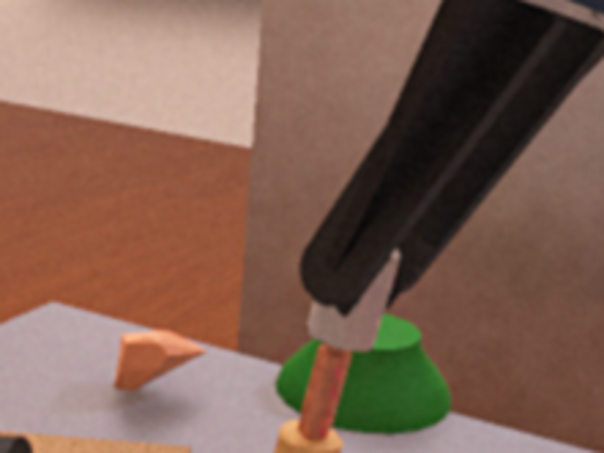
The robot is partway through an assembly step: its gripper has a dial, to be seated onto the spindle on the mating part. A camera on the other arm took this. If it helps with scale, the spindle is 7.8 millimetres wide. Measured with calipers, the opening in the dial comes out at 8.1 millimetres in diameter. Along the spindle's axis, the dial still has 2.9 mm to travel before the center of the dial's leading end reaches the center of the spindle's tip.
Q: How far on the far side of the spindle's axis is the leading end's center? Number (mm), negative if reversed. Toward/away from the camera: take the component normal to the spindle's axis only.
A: 0
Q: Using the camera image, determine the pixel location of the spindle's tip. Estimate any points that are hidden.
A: (336, 347)
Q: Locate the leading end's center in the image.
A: (339, 336)
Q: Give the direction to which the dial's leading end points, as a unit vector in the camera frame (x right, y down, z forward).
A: [-0.25, 0.90, 0.35]
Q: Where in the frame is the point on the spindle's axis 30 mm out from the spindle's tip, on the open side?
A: (370, 223)
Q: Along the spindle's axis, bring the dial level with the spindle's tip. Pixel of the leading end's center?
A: (336, 347)
